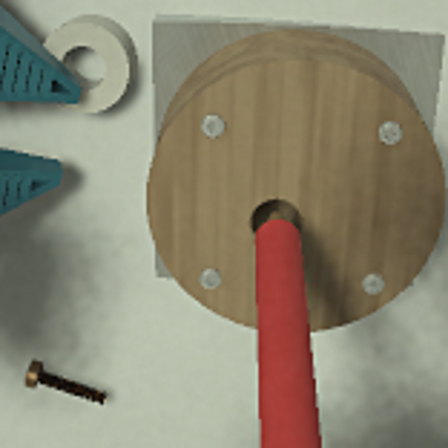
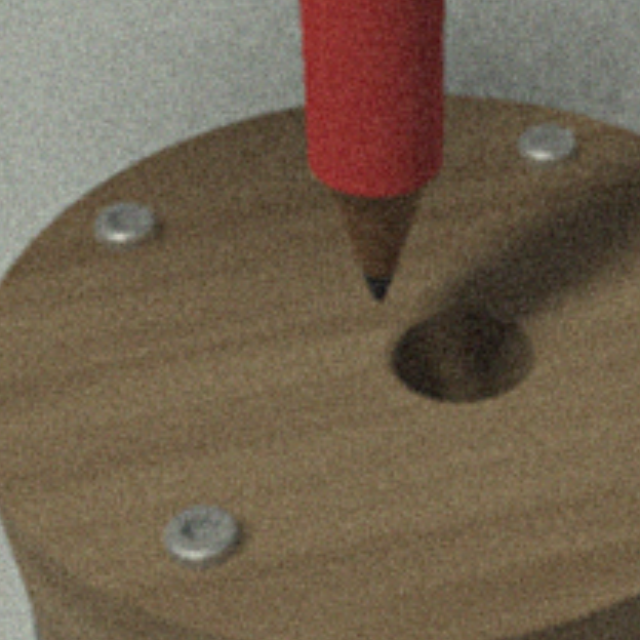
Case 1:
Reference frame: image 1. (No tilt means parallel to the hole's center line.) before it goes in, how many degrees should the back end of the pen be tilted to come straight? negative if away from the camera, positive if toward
+3.5°
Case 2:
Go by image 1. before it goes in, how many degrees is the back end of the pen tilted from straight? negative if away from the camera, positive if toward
-3.5°
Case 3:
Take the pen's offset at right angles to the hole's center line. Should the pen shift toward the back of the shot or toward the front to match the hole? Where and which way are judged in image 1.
Toward the back
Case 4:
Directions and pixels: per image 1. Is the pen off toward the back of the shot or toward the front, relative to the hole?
Toward the front
